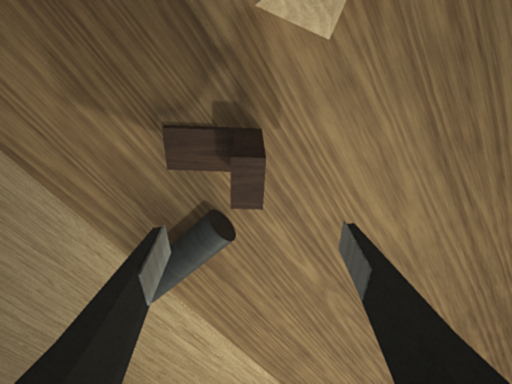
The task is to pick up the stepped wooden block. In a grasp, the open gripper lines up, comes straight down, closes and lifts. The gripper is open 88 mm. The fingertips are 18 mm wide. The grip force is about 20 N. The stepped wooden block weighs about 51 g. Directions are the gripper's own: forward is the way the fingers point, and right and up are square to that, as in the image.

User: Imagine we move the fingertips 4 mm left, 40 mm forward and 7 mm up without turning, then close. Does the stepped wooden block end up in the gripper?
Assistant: No
